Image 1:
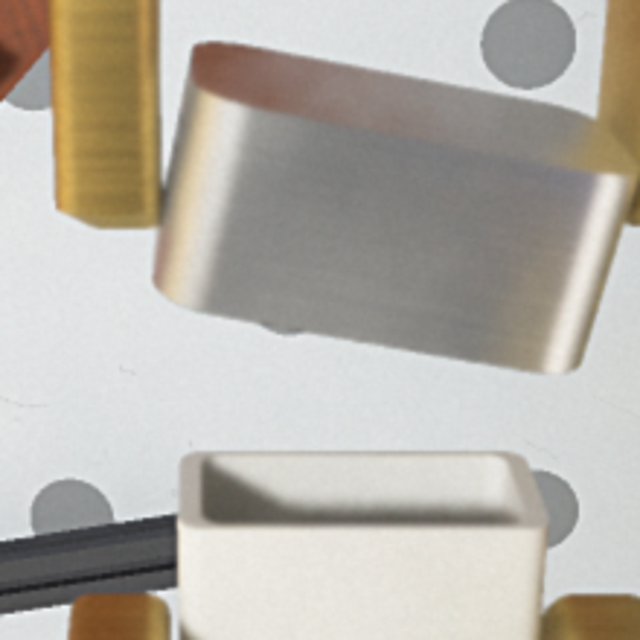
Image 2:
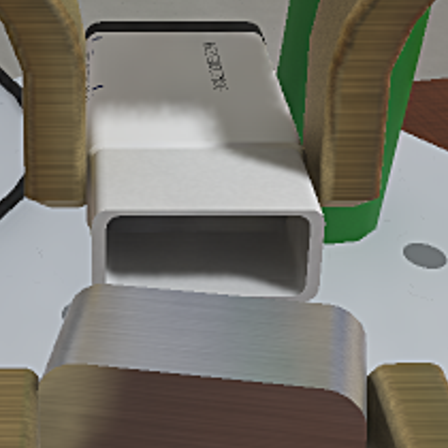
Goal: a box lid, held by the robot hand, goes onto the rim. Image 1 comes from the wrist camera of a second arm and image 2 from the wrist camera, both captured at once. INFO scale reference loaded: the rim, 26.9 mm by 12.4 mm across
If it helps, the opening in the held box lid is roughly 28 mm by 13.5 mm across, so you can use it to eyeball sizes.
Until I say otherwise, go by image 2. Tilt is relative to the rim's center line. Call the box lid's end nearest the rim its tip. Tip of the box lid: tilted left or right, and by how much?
Right by 11.1°
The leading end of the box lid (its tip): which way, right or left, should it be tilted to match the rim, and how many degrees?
Left, 11.1°
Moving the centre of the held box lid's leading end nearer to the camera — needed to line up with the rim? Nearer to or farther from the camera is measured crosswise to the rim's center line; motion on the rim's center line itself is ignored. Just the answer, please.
yes
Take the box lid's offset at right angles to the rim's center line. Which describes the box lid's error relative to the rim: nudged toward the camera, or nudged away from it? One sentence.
It's nudged away from the camera.
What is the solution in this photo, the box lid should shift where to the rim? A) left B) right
B
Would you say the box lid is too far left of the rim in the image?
Yes
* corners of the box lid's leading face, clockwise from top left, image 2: (68, 278), (369, 306), (356, 443), (70, 411)
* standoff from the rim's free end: 13 mm
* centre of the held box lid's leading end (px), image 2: (213, 361)
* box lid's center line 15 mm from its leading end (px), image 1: (408, 110)
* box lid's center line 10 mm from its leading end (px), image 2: (203, 416)
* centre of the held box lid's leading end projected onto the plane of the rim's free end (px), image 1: (356, 454)
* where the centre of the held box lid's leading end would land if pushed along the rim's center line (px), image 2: (202, 297)
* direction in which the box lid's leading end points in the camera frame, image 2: [0.19, -0.40, 0.90]
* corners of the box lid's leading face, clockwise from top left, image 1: (153, 221), (544, 292), (592, 386), (149, 306)
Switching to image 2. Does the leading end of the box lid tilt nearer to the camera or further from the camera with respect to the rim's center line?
further
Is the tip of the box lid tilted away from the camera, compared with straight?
Yes
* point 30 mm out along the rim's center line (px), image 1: (372, 101)
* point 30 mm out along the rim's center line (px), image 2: (235, 415)
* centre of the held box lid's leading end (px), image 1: (361, 299)
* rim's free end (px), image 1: (358, 488)
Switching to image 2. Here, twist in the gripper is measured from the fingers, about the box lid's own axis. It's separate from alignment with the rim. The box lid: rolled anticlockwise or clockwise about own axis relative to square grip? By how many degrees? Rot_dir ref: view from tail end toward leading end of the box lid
0.0°
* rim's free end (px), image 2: (207, 256)
